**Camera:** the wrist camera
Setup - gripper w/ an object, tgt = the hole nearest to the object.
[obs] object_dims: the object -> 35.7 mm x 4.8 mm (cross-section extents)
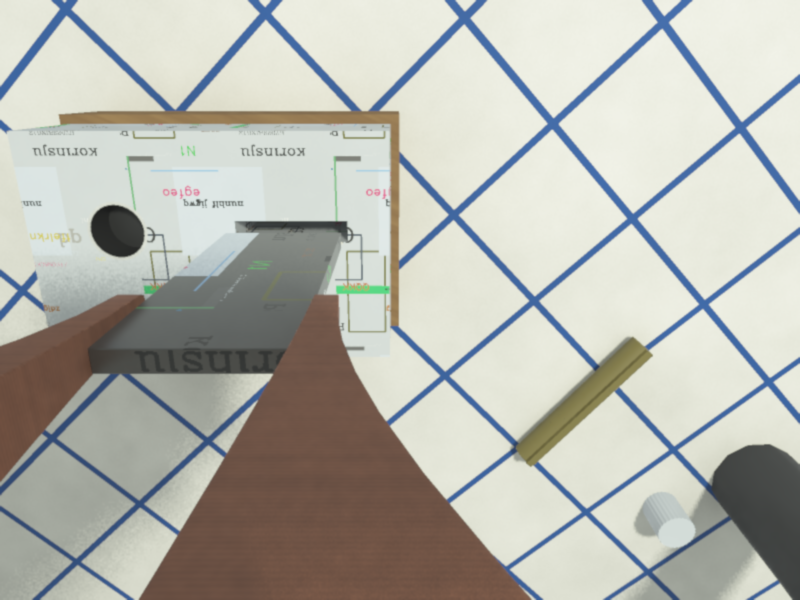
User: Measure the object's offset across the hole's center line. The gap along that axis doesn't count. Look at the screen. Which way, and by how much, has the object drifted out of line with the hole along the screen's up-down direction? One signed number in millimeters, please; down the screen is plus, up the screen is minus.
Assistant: -1.1 mm
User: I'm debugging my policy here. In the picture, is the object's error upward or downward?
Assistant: Upward
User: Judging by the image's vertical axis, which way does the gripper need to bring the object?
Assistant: Down
